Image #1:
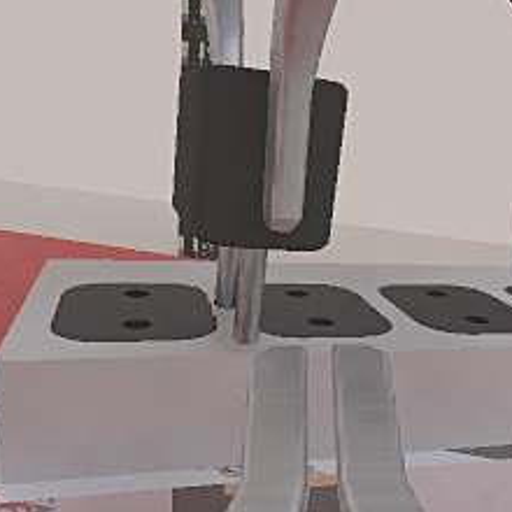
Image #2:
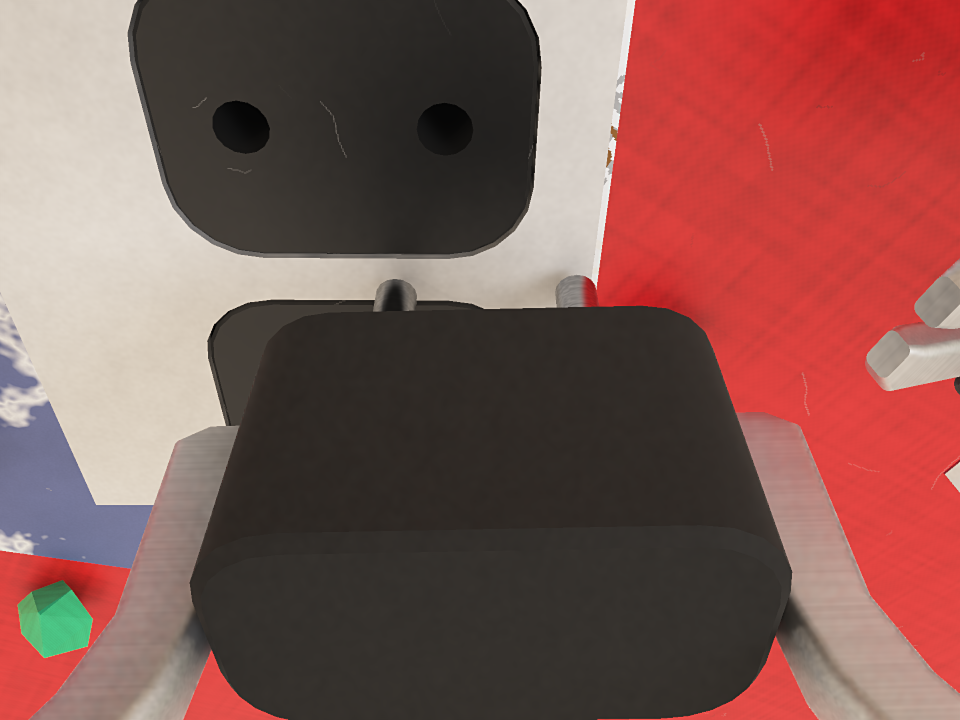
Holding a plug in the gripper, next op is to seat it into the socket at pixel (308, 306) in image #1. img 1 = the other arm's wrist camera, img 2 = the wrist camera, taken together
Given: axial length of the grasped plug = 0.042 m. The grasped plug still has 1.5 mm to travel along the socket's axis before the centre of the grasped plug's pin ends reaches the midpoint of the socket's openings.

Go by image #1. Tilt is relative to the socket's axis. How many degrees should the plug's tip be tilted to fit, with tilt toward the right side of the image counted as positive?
2°
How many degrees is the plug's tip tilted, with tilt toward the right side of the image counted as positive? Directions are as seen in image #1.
-2°
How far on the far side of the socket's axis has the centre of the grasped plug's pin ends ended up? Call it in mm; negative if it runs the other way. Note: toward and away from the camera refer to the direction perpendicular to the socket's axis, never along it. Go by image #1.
-17
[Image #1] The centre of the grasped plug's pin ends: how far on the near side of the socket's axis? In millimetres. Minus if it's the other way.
+17
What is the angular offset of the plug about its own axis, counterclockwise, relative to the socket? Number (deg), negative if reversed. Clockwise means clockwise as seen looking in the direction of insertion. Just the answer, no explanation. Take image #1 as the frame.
+2
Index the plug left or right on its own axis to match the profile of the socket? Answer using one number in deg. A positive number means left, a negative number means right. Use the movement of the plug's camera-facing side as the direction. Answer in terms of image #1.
+2
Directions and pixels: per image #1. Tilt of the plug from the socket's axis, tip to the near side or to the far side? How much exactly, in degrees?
1 degree to the near side
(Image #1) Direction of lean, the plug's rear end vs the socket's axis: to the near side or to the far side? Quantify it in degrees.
1 degree to the far side
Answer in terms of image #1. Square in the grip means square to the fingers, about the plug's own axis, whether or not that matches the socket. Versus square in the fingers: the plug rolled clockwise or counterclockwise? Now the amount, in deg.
0 degrees
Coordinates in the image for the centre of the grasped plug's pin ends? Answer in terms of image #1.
(234, 322)
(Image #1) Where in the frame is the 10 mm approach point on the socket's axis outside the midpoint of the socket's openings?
(312, 260)
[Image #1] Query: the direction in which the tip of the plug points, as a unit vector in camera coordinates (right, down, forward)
[-0.12, 0.96, 0.27]
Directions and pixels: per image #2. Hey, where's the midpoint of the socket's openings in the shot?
(343, 128)
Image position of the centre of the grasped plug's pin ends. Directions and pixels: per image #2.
(485, 291)
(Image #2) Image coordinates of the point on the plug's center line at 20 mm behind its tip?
(487, 420)
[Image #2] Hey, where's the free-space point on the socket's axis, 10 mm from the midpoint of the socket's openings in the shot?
(330, 182)
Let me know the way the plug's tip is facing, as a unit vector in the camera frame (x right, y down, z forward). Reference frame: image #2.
[0.00, -0.63, 0.78]
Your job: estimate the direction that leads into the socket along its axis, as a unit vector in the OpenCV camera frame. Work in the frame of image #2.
[-0.01, -0.66, 0.75]
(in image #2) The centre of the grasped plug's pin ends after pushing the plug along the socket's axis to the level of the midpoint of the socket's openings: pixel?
(485, 283)
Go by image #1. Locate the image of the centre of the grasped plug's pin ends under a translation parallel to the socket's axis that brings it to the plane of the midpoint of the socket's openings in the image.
(234, 330)
